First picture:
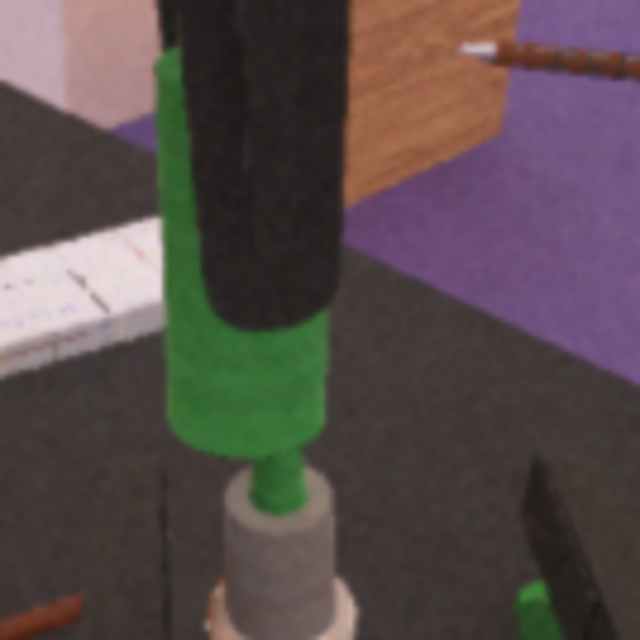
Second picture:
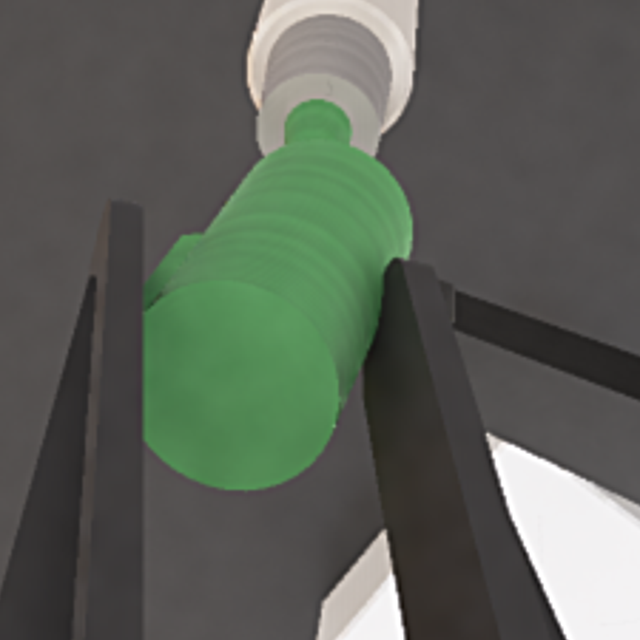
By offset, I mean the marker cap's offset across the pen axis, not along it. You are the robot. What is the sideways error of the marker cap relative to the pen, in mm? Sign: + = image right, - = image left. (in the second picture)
+1.7 mm

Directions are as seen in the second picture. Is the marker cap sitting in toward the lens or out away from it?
out

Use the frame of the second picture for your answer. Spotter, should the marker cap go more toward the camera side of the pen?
Yes

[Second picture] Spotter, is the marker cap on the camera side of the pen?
No

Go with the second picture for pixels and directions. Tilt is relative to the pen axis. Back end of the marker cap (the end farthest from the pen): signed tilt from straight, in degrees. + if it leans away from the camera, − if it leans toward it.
-3°

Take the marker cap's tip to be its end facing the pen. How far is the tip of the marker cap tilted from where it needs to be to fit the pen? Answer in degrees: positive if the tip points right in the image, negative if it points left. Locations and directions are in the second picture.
+7°
